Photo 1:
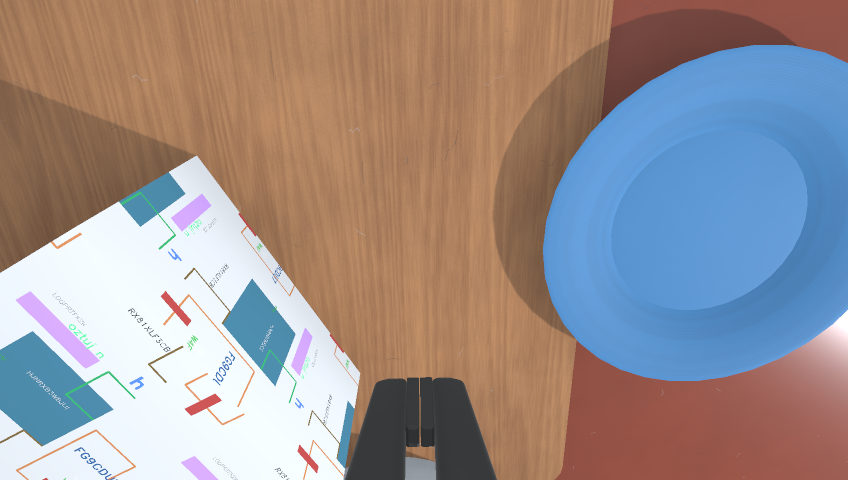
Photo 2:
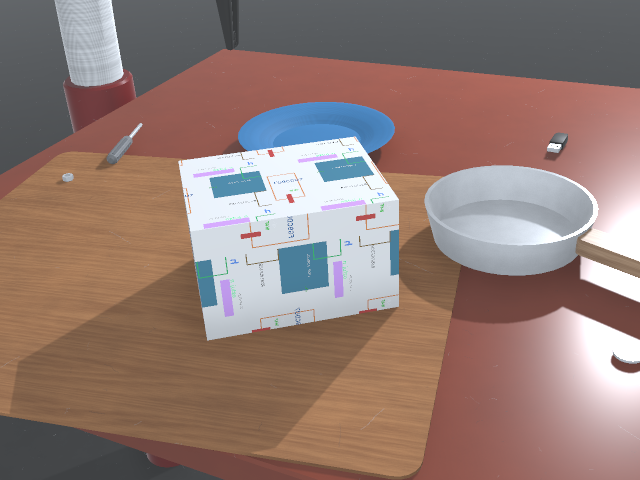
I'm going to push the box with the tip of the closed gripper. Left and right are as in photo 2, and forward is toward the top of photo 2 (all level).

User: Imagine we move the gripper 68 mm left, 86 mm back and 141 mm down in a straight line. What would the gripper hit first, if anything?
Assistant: Nothing
